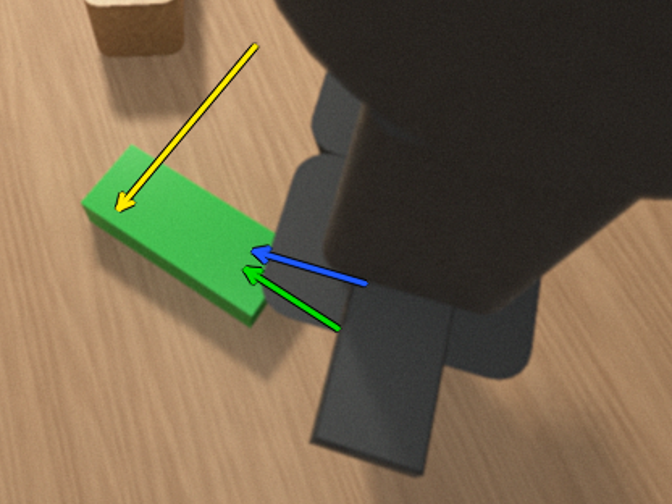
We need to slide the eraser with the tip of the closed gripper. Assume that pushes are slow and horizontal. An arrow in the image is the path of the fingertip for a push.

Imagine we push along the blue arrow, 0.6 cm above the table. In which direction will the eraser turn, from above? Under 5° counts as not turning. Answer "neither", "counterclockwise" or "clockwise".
neither

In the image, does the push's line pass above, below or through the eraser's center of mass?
Through it

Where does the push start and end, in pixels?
From (365, 283) to (254, 251)
